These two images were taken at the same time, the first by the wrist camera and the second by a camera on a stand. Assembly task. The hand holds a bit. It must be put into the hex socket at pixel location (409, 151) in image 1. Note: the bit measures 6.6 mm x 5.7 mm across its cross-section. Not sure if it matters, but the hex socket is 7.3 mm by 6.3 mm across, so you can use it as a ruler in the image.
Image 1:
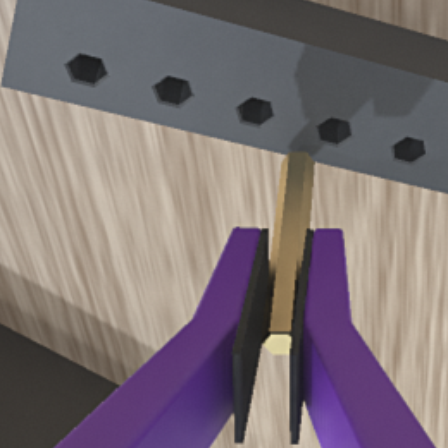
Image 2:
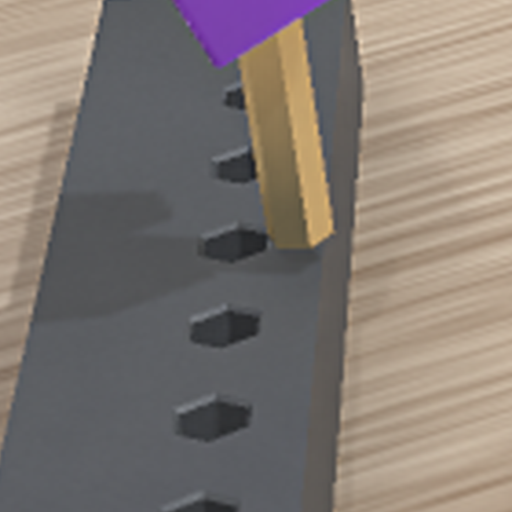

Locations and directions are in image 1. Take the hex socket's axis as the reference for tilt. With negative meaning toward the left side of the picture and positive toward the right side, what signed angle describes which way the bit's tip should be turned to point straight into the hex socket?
-3°

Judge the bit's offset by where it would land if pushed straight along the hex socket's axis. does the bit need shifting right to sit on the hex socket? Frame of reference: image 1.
yes

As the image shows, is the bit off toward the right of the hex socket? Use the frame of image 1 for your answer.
No

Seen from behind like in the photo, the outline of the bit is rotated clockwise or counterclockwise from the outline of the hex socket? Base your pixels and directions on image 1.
counterclockwise

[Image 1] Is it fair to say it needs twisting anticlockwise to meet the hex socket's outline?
No

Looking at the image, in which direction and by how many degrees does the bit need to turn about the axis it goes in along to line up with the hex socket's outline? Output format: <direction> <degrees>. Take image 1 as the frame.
clockwise 20

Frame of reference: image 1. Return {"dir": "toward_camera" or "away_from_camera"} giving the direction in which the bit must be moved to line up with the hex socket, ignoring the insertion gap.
{"dir": "away_from_camera"}
